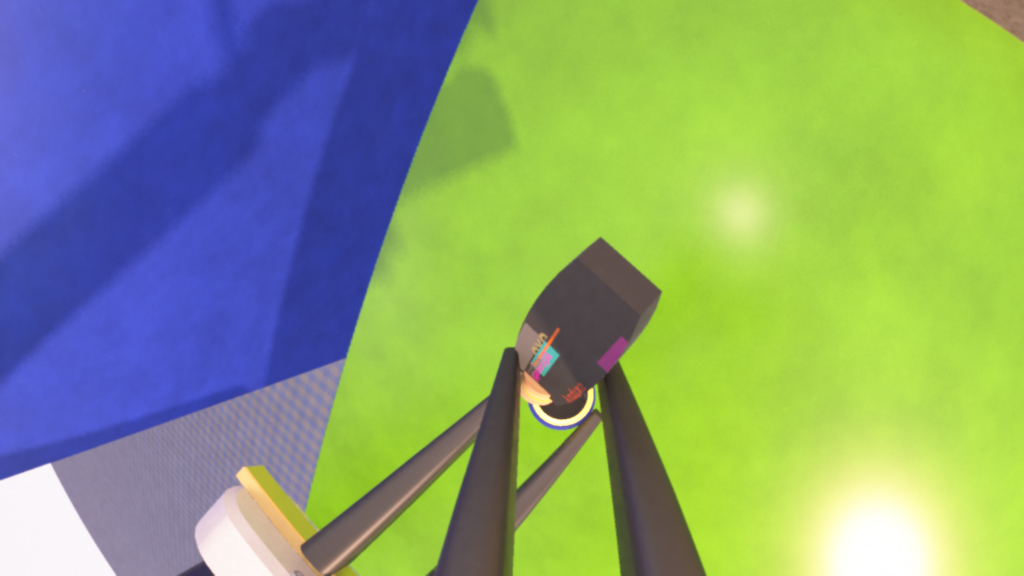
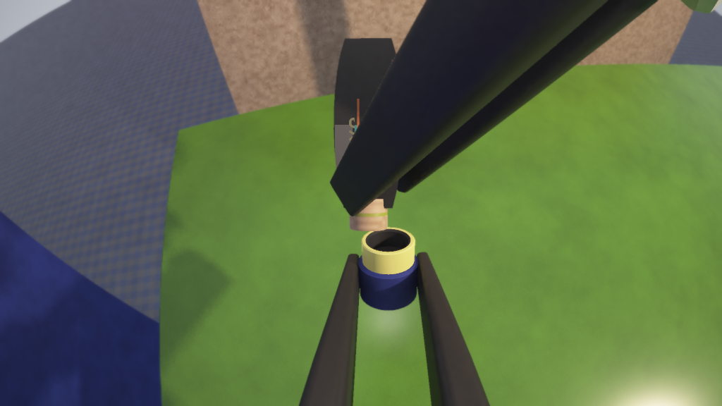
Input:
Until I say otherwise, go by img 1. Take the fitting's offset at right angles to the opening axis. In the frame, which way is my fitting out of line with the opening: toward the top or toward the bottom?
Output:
top
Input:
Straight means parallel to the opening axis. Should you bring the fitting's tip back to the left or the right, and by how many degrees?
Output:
The right, 15°
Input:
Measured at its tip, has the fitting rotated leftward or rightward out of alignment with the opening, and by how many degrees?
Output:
Leftward, 15°
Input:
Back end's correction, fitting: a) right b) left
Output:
b
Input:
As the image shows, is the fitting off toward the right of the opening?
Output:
No
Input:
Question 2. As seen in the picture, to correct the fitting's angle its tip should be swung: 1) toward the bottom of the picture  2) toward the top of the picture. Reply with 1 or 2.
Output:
2
